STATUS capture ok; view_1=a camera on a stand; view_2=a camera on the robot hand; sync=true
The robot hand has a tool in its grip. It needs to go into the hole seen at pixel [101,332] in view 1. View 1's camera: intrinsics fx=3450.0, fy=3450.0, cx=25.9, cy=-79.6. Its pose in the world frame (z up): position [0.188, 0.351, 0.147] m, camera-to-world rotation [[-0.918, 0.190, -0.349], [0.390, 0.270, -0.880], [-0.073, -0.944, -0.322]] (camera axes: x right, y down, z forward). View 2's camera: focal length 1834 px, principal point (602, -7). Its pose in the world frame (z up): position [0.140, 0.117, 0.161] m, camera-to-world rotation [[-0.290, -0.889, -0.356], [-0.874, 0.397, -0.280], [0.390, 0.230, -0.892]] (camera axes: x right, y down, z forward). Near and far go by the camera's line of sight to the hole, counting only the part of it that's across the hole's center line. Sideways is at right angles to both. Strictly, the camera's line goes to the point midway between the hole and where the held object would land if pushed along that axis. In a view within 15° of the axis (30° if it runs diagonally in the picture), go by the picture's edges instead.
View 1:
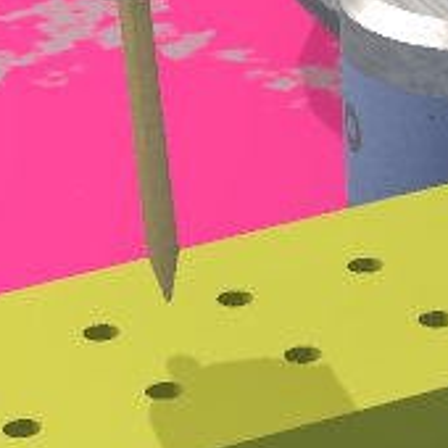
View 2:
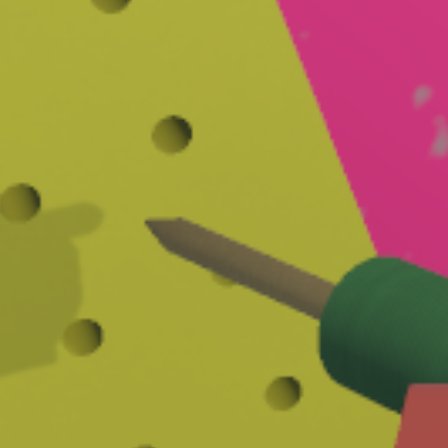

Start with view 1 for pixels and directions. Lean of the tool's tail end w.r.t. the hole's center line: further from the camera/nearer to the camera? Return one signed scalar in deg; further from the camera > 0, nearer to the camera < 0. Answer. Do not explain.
23
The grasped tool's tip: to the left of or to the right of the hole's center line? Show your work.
Tip at (168, 301), hole at (101, 332)
Gap along the axis ≈ 3.5 mm
Pushed straight in, it lands at (171, 340)
Its miss has a component of 69.4 px to the right
Scale that way ≈ 12.09 px/mm
Offset = 69.4 / 12.09 = 5.7 mm
Answer: right
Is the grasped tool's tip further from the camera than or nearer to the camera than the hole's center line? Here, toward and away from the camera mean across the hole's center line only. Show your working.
View 1: tip at (168, 301), hole at (101, 332)
View 2: tip at (147, 222), hole at (172, 135)
Let g be the gap along the axis, d the offset away from view 1's camera, and s the offset to the right in view 1
s ≈ 5.7 mm
In view 1 it looks 2.1 mm out along the axis: 0.9 g + 0.43 d = 2.1
In view 2 it looks -5.0 mm across the axis (right is positive): 0.87 d - 0.5 s = -5.0
Solving: g = 3.5 mm, d = -2.5 mm
Answer: nearer
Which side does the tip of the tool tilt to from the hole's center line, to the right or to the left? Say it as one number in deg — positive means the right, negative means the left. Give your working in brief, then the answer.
Tip at (168, 301)
20 mm back along its center line: (140, 59)
If it were straight, that would be at (153, 74)
The difference has a component of 11.4 px to the left
At about 12.3 px/mm, that's 11.4 / 12.3 = 0.9 mm
Its tail end leans asin(0.9 / 20) = 3° that way, so its tip points to the right
Answer: 3
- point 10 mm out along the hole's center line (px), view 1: (93, 222)
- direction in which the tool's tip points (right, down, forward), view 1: [0.11, 0.99, -0.07]
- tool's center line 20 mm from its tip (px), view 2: (305, 292)
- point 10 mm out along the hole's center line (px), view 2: (196, 175)
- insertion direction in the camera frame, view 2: [-0.39, -0.23, 0.89]
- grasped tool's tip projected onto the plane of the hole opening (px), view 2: (139, 206)
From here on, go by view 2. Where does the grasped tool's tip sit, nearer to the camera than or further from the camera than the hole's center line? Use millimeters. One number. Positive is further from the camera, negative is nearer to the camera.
4.0
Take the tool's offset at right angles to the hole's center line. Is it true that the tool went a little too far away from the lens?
Yes
